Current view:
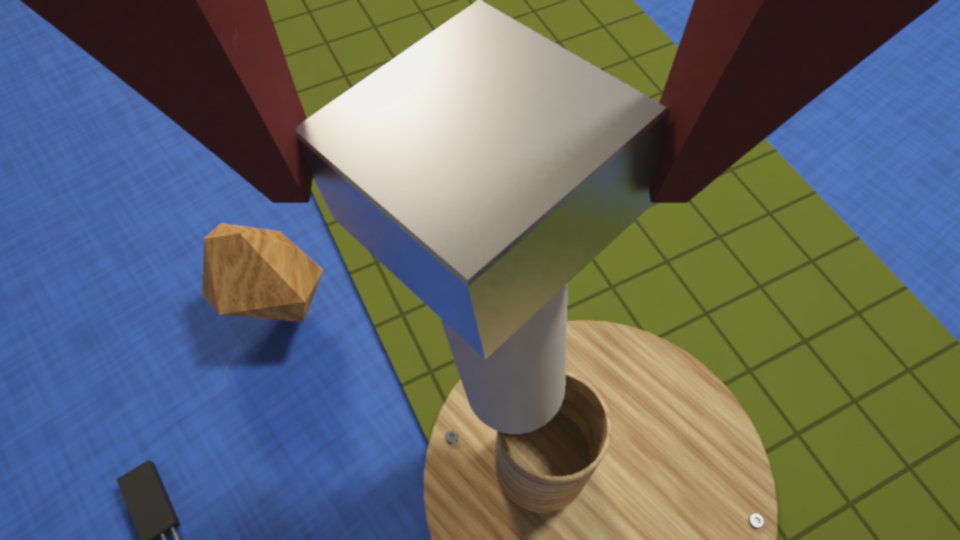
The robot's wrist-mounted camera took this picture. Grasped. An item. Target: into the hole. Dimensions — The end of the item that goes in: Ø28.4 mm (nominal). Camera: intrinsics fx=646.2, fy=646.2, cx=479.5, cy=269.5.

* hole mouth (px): (554, 422)
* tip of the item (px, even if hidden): (515, 387)
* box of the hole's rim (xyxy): [502, 373, 607, 476]
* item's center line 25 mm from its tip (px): (510, 351)
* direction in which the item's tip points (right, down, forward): [0.10, 0.52, 0.85]
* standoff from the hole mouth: 2.8 mm
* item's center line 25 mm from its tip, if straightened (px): (520, 353)
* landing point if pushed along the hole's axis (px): (515, 391)
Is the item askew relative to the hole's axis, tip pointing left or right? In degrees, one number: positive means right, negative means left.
6
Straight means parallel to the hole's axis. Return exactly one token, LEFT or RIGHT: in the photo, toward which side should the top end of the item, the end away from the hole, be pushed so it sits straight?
RIGHT
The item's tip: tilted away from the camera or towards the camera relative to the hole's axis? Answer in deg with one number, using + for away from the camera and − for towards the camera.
0
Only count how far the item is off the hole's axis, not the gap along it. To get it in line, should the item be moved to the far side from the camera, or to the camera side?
To the camera side, 6.2 mm.
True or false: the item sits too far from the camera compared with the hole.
True
